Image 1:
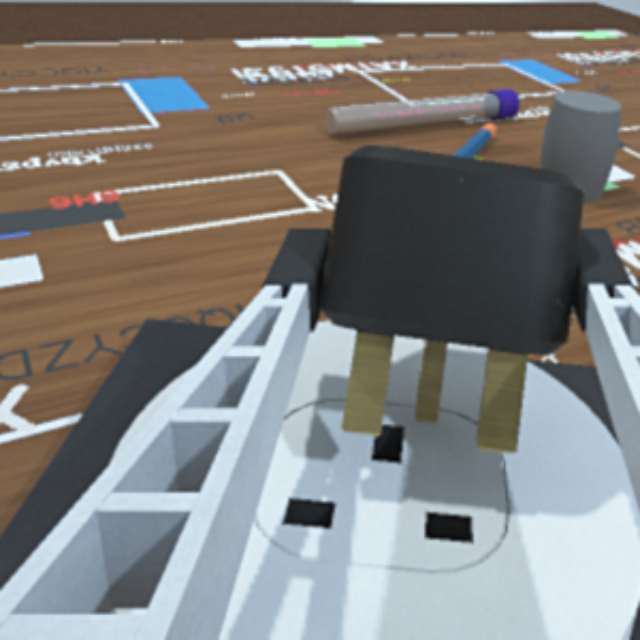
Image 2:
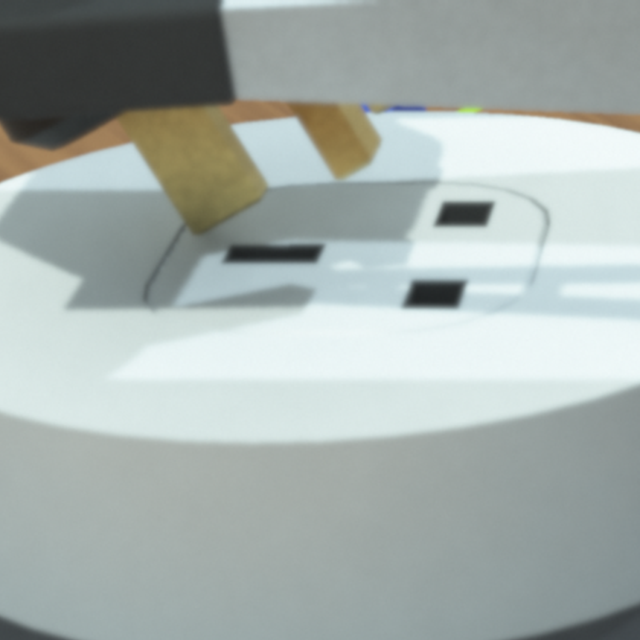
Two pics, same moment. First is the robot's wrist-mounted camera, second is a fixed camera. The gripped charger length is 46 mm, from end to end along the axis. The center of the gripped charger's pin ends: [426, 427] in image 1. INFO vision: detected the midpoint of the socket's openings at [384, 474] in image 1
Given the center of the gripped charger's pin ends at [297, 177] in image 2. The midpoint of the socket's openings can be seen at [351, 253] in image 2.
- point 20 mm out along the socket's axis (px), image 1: [396, 376]
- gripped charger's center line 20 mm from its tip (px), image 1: [442, 310]
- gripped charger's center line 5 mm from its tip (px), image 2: [269, 134]
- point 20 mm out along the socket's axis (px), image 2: [337, 50]
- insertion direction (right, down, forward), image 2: [0.05, 0.92, 0.39]
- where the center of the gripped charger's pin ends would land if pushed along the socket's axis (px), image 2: [301, 231]
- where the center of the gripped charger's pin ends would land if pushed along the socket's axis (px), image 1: [423, 453]
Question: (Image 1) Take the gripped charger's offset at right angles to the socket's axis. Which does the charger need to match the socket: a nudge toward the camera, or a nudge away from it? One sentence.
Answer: It needs a nudge toward the camera.
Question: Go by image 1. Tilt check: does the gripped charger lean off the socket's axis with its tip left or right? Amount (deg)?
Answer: 1° left
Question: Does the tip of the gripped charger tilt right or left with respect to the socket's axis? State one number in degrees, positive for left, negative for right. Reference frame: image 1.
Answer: 1
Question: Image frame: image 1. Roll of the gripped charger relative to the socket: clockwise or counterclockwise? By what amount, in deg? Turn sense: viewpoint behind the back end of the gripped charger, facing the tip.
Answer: 0°
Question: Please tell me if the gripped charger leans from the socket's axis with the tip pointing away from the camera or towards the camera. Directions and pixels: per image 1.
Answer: towards
